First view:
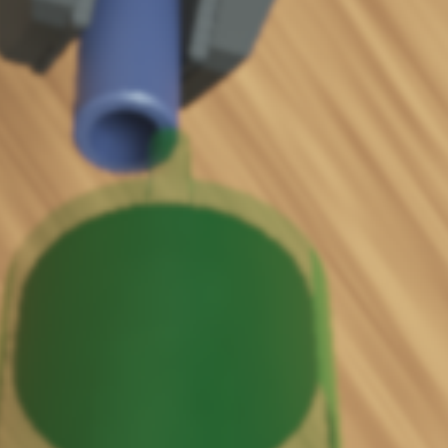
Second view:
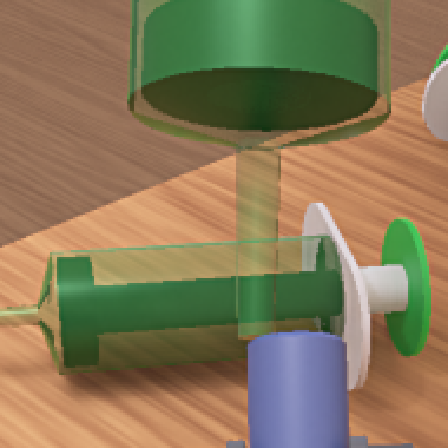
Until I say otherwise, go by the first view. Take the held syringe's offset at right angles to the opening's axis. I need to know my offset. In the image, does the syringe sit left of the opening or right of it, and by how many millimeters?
Right of it, 3.6 mm

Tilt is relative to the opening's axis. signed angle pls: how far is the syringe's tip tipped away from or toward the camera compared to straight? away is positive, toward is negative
+5°

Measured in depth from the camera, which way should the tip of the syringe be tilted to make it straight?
Toward the camera
